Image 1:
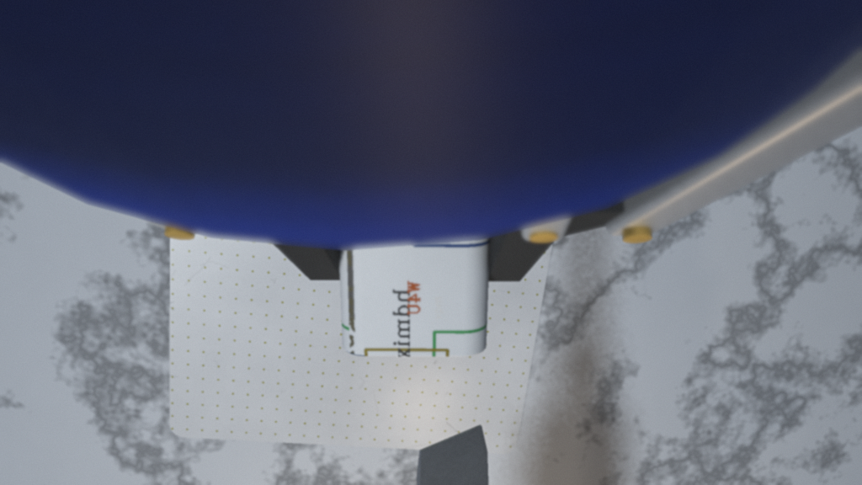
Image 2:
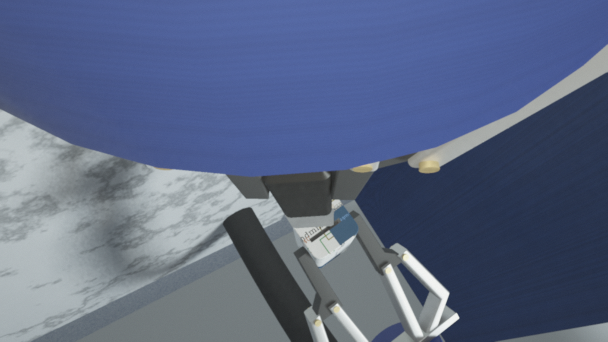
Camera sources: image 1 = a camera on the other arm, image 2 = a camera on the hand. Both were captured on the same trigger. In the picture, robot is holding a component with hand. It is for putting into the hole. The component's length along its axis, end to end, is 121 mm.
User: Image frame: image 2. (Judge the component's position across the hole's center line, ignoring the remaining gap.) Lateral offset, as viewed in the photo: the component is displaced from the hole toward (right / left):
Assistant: Left

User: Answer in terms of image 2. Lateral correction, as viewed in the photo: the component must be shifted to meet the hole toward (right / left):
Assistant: Right

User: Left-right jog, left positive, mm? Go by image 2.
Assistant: -7.4 mm

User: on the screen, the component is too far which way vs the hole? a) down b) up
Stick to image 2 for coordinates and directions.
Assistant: a

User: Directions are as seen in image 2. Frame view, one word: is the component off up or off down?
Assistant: down

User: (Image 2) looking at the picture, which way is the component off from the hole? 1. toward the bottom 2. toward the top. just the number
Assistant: 1

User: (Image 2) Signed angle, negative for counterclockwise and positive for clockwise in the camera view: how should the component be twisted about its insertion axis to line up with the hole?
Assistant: -32°

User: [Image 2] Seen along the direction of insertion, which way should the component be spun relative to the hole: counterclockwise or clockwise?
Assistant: It should be spun counterclockwise.

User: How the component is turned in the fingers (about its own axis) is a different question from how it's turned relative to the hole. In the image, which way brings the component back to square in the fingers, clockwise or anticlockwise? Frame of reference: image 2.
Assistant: clockwise

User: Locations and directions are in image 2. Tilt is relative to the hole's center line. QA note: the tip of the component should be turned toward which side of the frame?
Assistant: Left

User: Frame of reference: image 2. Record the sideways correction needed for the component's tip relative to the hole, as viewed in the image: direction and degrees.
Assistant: Left, 3°

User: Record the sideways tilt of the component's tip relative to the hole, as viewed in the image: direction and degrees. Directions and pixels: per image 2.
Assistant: Right, 3°

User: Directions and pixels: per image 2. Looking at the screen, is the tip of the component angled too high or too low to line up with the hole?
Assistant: Too high
